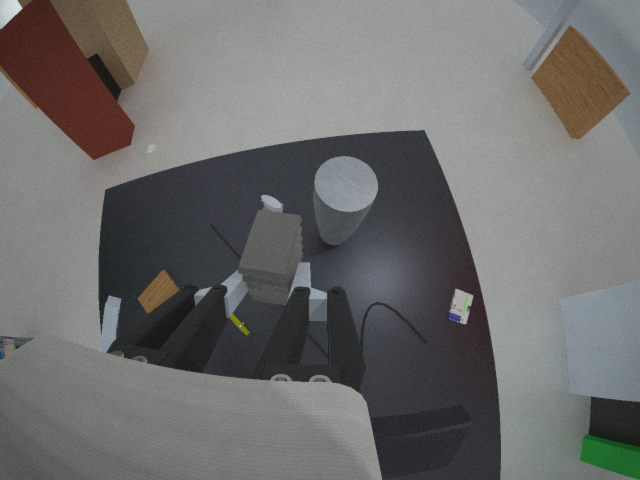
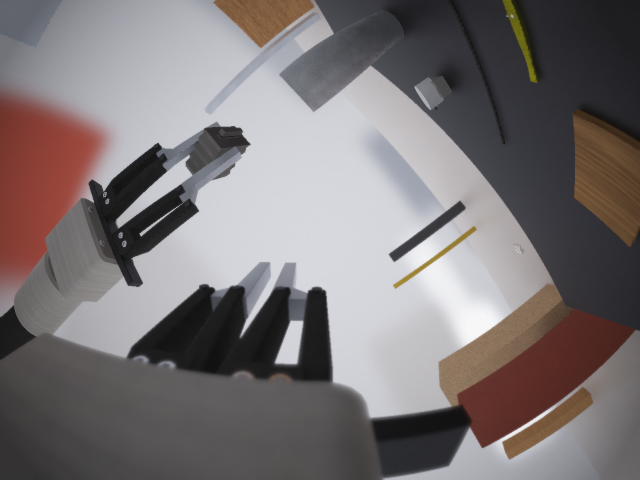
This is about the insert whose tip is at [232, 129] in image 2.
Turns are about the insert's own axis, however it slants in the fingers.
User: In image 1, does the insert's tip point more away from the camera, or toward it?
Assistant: Away
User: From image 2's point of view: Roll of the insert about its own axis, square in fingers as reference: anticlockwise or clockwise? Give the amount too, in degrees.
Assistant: 9 degrees anticlockwise
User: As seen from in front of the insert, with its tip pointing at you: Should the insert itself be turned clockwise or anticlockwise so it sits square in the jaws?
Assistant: Clockwise
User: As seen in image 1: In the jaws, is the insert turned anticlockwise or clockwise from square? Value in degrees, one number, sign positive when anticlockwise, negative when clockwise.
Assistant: -9
